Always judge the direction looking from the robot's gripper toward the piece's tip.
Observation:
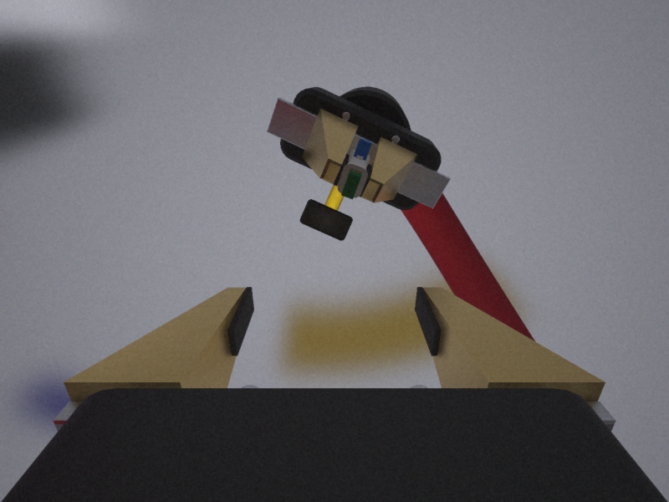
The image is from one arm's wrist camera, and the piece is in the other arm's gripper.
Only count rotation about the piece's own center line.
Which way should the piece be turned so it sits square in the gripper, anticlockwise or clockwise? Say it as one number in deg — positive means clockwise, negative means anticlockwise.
-5
